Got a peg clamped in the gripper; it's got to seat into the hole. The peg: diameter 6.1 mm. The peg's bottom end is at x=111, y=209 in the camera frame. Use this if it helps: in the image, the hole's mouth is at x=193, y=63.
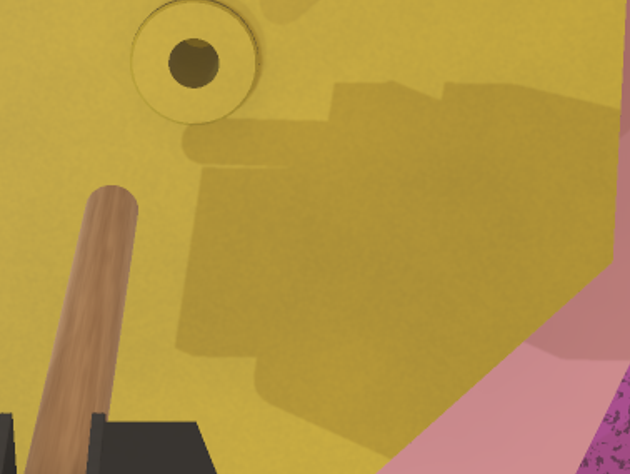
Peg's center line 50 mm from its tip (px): x=64, y=462

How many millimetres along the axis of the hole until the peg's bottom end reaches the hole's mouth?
Unclear when looking along the axis: about 4 to 24 mm. A look from the side would settle it.
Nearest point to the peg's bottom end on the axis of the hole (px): x=187, y=100
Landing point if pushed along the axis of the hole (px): x=126, y=161

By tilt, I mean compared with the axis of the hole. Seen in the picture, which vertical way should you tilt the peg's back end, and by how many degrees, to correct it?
Up, 6.8°

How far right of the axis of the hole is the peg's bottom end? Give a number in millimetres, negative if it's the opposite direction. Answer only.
-8.8

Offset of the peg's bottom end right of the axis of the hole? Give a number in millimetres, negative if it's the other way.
-8.8

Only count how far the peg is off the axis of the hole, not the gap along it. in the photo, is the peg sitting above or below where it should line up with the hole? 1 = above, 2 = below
2

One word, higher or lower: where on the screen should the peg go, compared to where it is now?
higher
